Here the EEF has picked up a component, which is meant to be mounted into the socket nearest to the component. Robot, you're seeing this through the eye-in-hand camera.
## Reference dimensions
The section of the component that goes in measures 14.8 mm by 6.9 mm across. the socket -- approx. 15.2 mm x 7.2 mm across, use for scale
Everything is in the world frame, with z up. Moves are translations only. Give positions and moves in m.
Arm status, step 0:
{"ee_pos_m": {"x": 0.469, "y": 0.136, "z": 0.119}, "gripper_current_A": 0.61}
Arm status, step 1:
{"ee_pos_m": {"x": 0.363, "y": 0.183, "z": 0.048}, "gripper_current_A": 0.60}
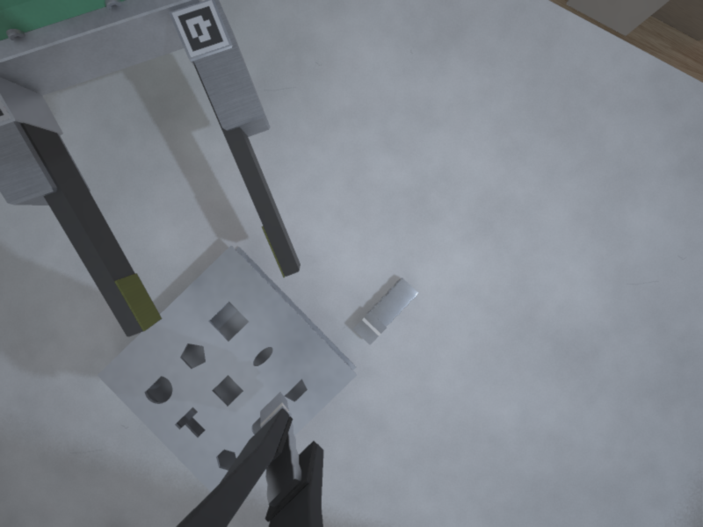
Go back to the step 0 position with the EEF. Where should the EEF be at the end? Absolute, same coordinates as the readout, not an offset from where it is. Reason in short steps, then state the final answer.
Now at {"x": 0.363, "y": 0.183, "z": 0.048}
Move by {"x": 0.106, "y": -0.047, "z": 0.071}
x: 0.363 + 0.106 = 0.469
y: 0.183 - 0.047 = 0.136
z: 0.048 + 0.071 = 0.119
Final answer: {"x": 0.469, "y": 0.136, "z": 0.119}
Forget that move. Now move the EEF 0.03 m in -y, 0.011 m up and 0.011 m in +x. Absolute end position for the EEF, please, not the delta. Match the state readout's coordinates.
{"x": 0.374, "y": 0.153, "z": 0.059}
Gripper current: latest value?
0.60 A
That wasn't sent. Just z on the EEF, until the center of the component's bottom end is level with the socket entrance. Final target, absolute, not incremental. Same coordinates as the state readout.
{"x": 0.363, "y": 0.183, "z": 0.026}
